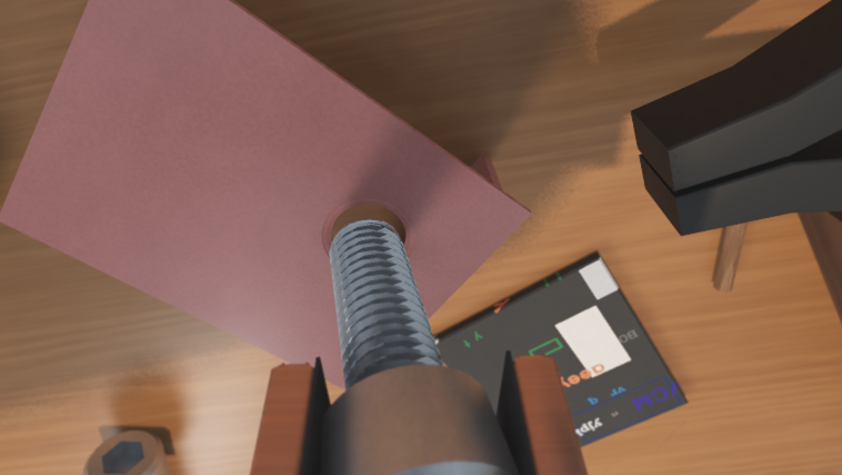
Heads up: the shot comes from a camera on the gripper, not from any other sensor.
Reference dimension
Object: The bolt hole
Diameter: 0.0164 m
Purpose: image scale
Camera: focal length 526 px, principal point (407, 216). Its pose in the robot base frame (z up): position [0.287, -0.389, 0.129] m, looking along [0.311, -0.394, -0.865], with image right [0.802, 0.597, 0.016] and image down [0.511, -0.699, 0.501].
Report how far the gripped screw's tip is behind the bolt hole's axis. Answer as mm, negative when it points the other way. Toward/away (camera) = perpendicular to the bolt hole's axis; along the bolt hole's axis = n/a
+1.0

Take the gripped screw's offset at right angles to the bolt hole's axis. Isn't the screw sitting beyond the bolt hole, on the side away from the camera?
Yes
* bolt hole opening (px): (368, 238)
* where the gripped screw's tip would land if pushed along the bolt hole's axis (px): (366, 242)

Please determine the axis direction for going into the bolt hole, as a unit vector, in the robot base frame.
[0.00, 0.00, -1.00]
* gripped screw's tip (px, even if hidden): (366, 248)
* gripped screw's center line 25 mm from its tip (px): (383, 327)
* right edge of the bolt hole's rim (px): (405, 242)
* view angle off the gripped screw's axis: 35°
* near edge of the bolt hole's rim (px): (371, 205)

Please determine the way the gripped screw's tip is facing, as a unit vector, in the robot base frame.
[-0.15, -0.09, -0.98]

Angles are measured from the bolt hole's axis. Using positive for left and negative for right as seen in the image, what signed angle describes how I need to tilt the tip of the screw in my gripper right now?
-10°
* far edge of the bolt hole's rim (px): (365, 269)

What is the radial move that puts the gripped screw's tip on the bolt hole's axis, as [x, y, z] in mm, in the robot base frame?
[-0.2, 1.0, 0.0]
